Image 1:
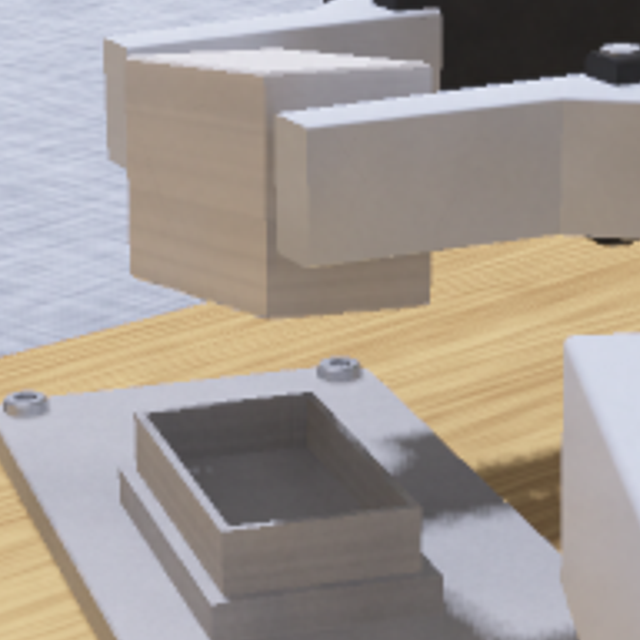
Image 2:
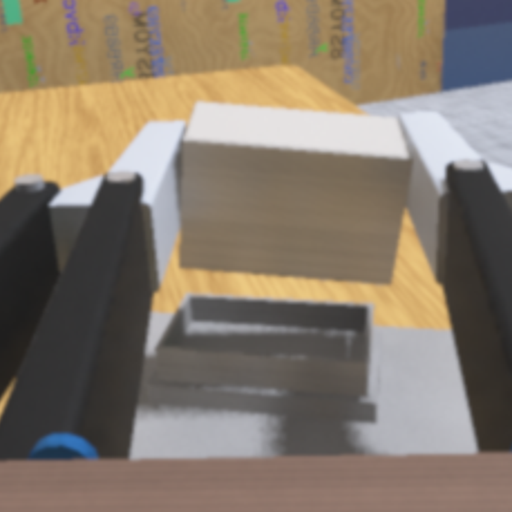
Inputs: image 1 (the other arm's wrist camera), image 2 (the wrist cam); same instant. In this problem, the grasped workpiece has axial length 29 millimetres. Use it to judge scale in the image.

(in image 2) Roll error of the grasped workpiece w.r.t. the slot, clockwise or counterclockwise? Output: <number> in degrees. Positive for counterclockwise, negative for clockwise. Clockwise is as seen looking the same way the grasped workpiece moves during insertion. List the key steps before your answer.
Across its leading end, its midline runs from (186,243) to (382,259)
Matched to the slot, that would run from (190,236) to (383,267)
So it's rolled about 9° counterclockwise
Answer: 9
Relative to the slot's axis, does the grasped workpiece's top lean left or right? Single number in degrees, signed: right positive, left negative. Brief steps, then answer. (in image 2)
Leading end at (284,251)
20 mm back along its center line: (293,166)
If it were straight, that would be at (281,164)
The difference has a component of 11.9 px right
At about 4.88 px/mm, that's 11.9 / 4.88 = 2.4 mm
Its top leans asin(2.4 / 20) = 7° that way, so its leading end points left
Answer: 7
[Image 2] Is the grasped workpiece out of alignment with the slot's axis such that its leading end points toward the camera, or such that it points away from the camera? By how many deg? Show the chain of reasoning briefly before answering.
Leading end at (284,251)
20 mm back along its center line: (293,166)
If it were straight, that would be at (281,164)
The difference has a component of 2.3 px toward the camera
At about 1.64 px/mm, that's 2.3 / 1.64 = 1.4 mm
Its top leans asin(1.4 / 20) = 4° that way, so its leading end points away from the camera
Answer: 4 deg away
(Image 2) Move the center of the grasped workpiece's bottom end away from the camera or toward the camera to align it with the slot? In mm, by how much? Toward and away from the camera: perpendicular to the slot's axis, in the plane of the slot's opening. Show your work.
Image 2: leading end at (284,251), slot at (268,325)
Image 1: leading end at (273,291), slot at (269,456)
Let g be the gap along the axis, d the offset away from image 2's camera, and s the offset to the right in image 2
s ≈ 4.3 mm
In image 2 it looks 15.4 mm out along the axis: 0.85 g + 0.52 d - 0.01 s = 15.4
In image 1 it looks 0.9 mm across the axis (right is positive): -0.9 d - 0.44 s = 0.9
Solving: g = 20.1 mm, d = -3.1 mm
Answer: 3.1 mm away
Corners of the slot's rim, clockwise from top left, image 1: (144,413), (306,395), (408,504), (228,526)
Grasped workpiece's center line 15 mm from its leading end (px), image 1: (272,171)
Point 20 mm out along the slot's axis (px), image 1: (266,304)
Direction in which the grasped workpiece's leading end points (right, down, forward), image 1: [0.02, 0.97, 0.26]
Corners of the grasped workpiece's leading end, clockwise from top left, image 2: (192,221), (377,236), (388,285), (180,268)
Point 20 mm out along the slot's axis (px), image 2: (264,246)
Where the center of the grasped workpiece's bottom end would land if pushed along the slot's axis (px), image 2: (288,331)
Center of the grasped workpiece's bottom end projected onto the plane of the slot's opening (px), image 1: (276,442)
